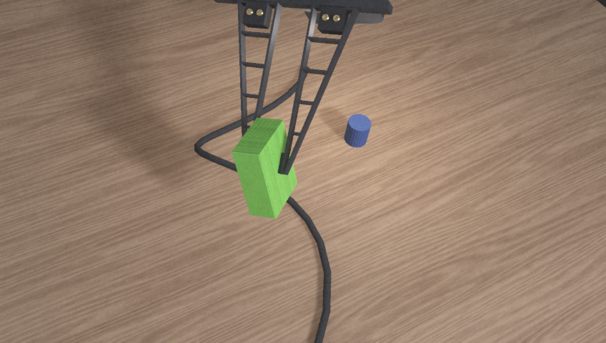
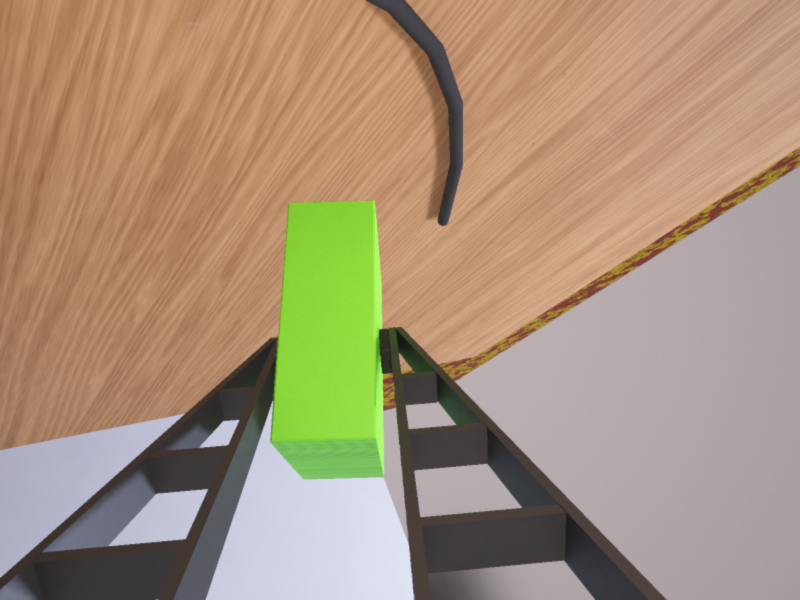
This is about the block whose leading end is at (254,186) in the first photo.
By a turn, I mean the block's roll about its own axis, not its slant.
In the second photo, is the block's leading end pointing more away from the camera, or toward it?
away
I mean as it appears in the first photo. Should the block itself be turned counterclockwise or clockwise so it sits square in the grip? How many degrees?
clockwise, 3 degrees
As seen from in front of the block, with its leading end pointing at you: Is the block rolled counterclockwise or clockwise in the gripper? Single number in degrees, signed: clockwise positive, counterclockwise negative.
-3
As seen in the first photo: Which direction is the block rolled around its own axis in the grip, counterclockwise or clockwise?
counterclockwise
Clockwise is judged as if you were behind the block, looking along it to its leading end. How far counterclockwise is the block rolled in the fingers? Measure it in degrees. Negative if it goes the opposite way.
-3
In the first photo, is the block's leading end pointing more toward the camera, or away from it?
toward
